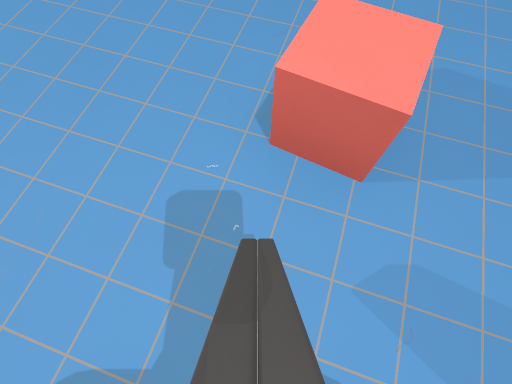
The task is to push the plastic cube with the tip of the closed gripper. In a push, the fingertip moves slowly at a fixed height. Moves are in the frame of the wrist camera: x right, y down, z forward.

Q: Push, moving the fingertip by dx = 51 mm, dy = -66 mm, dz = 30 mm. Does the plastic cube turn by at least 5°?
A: Yes.

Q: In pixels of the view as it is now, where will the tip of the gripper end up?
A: (369, 95)

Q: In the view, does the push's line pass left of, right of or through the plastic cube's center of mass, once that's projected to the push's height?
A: Right of it
